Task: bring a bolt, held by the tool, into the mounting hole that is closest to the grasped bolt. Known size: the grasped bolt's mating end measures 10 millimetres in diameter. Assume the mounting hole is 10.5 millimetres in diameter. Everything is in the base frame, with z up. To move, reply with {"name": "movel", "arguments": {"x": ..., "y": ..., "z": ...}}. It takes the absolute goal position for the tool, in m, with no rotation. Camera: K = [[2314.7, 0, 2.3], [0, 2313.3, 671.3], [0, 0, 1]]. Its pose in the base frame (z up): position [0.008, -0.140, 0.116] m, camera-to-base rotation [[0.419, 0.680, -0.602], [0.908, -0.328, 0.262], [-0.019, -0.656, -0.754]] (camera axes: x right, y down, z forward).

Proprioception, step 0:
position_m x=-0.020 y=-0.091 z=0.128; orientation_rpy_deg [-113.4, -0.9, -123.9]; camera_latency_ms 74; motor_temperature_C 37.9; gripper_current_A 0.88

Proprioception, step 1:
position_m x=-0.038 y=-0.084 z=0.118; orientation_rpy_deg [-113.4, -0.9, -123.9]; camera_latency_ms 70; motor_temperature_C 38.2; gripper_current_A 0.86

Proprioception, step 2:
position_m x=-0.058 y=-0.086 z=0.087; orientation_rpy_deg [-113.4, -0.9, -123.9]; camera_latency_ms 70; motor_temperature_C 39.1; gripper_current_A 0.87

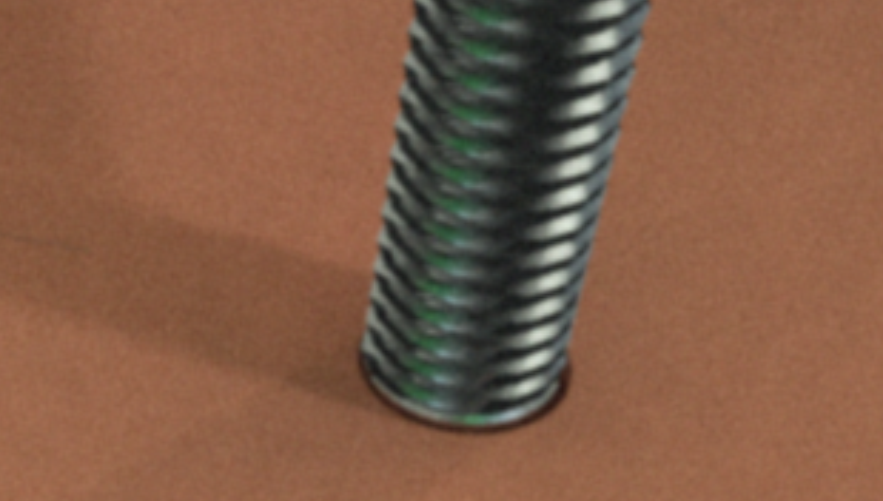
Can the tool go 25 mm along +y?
{"name": "movel", "arguments": {"x": -0.058, "y": -0.061, "z": 0.087}}
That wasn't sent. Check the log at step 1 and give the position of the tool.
x=-0.038 y=-0.084 z=0.118
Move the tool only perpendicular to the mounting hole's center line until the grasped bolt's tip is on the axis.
{"name": "movel", "arguments": {"x": -0.058, "y": -0.086, "z": 0.087}}
